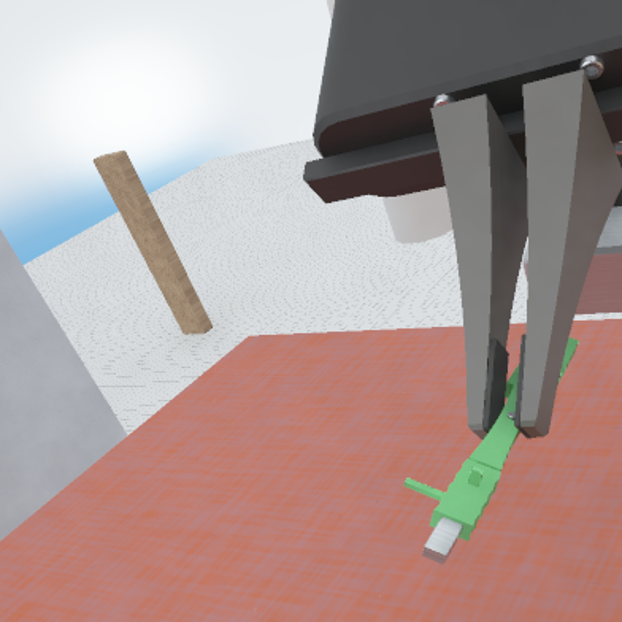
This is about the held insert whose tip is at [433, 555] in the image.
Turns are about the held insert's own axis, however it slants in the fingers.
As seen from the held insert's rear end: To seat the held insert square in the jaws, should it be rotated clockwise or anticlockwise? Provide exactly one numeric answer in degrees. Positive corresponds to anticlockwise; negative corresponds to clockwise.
-29

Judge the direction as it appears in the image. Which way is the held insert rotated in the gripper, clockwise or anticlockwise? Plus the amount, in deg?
29° clockwise
